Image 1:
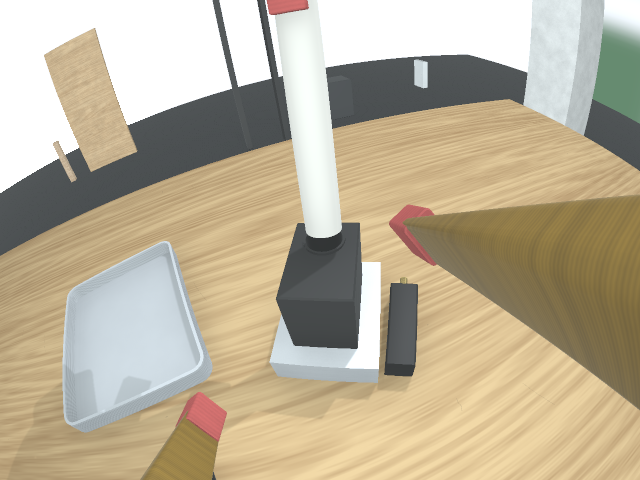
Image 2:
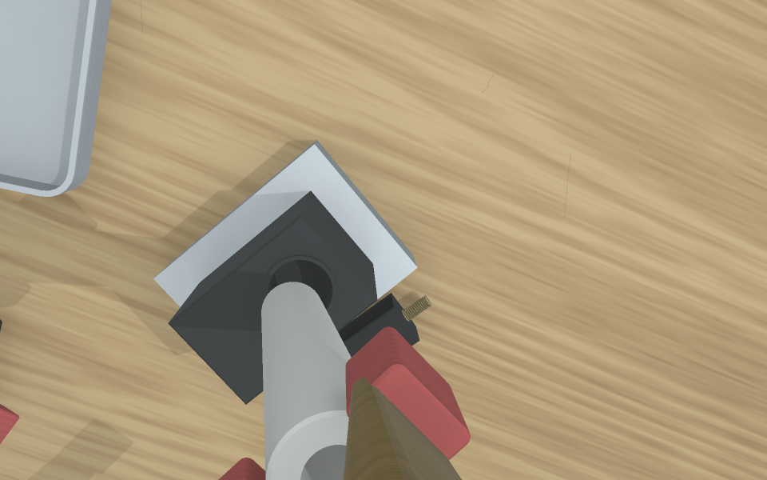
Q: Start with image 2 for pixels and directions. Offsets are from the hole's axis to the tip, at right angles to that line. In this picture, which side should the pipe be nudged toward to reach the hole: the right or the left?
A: It should be nudged toward the right.
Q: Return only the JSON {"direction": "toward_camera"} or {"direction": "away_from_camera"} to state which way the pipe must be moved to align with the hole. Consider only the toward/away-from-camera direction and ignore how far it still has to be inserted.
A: {"direction": "toward_camera"}
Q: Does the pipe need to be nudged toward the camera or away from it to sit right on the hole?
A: Toward it
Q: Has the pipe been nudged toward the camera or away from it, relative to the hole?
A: Away from it
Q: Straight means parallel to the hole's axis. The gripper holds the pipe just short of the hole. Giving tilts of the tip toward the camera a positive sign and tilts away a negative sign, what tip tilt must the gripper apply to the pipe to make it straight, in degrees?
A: +10°
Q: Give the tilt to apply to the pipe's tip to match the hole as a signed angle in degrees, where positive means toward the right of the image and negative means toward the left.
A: +6°
